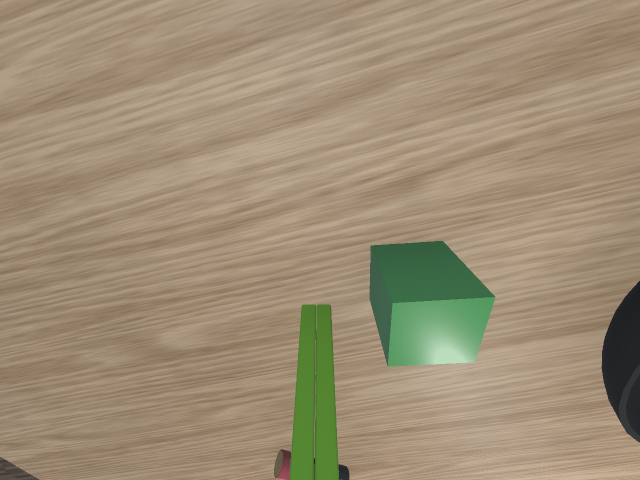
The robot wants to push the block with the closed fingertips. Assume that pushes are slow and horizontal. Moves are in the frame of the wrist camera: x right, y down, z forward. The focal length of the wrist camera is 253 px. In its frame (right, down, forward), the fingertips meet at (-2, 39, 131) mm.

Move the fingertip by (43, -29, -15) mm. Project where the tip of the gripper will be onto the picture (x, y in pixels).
(410, 260)

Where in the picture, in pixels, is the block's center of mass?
(417, 298)

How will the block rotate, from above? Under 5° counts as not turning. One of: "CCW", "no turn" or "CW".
CW

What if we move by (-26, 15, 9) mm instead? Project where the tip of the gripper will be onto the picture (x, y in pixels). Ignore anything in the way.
(270, 335)

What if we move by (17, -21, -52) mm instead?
(368, 296)

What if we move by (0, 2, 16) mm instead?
(316, 309)
